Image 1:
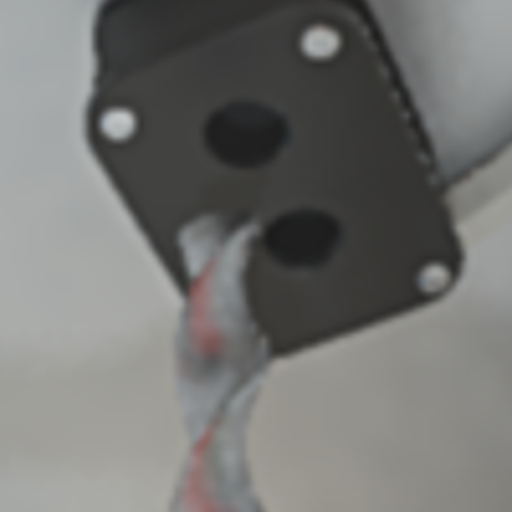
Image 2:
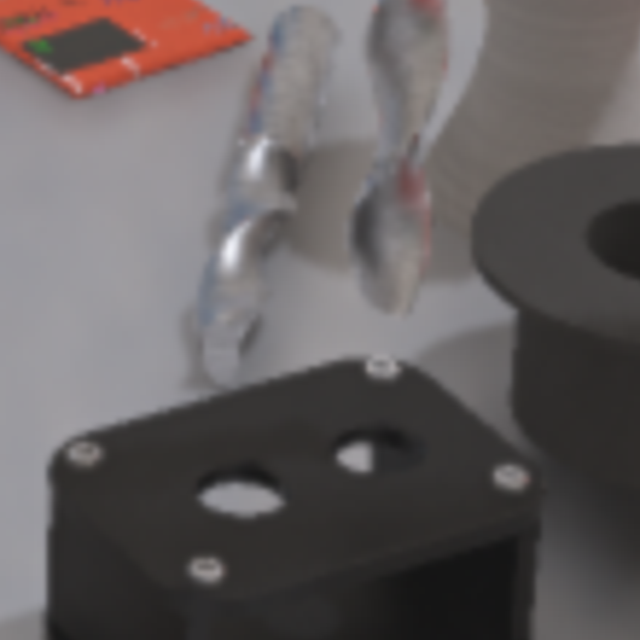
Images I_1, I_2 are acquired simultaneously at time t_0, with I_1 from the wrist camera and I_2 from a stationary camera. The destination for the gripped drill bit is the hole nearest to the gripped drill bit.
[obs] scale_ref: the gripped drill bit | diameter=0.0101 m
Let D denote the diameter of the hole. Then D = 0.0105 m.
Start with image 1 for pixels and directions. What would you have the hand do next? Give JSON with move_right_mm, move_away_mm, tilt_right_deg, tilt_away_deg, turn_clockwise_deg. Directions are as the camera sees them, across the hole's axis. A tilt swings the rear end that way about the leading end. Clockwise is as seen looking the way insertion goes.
{"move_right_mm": 3.7, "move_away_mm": 0.5, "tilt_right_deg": 2, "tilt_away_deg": 2, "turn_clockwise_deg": 0}
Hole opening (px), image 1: (246, 138)
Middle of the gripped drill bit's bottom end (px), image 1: (222, 228)
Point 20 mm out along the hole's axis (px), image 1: (255, 237)
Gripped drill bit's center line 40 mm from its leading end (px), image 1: (222, 483)
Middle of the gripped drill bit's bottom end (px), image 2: (382, 297)
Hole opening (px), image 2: (377, 446)
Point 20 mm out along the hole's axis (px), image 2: (387, 303)
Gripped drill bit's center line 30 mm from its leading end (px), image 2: (404, 71)
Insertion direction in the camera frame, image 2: [0.01, 0.89, 0.46]
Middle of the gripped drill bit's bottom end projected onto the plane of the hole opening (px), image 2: (373, 429)
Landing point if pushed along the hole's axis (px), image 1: (216, 137)
